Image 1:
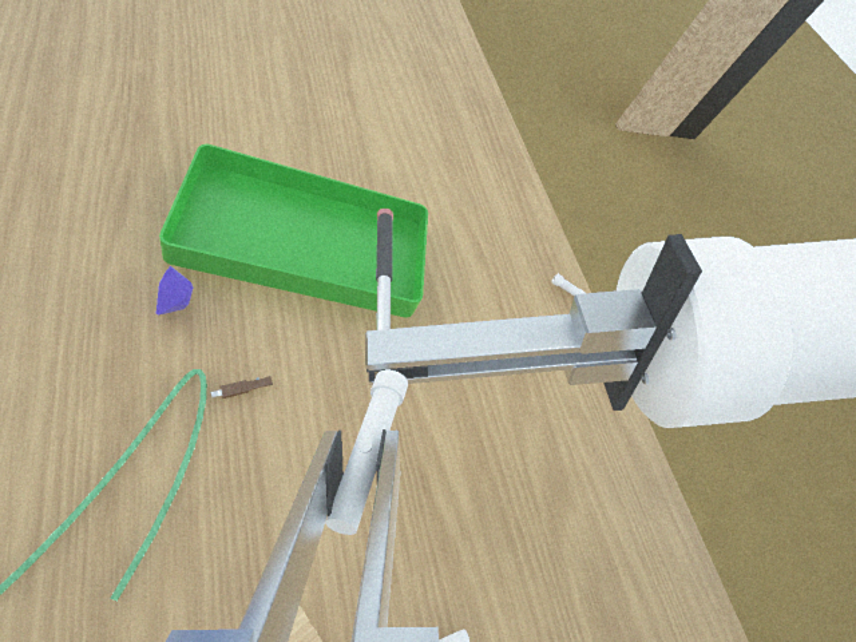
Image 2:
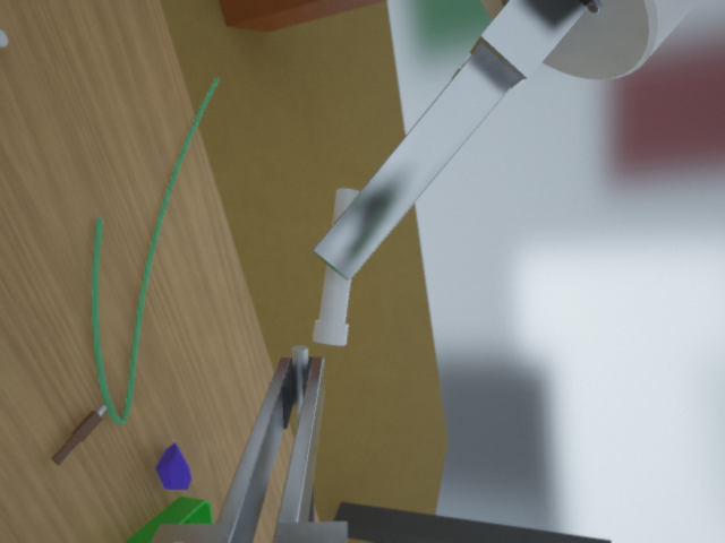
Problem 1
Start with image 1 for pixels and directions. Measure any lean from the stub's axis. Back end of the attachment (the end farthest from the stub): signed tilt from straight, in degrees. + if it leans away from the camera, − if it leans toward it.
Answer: -6.7°

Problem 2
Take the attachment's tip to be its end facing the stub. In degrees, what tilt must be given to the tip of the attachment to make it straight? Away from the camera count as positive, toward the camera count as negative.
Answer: -6.7°

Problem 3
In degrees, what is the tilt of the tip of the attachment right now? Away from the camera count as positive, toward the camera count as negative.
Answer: +6.7°

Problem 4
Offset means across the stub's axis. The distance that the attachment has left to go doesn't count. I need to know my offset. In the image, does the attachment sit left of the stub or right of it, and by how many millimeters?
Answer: Right of it, 3.9 mm

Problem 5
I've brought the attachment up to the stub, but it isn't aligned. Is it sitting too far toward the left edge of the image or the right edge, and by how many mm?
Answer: The right edge, 3.9 mm

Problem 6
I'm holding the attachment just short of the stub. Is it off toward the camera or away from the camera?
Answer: It's off toward the camera.

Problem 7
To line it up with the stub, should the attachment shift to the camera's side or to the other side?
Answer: the other side

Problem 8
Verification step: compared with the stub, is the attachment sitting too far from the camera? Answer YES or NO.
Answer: NO

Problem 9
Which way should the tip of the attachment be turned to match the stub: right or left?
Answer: Left

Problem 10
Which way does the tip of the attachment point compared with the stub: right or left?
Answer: Right
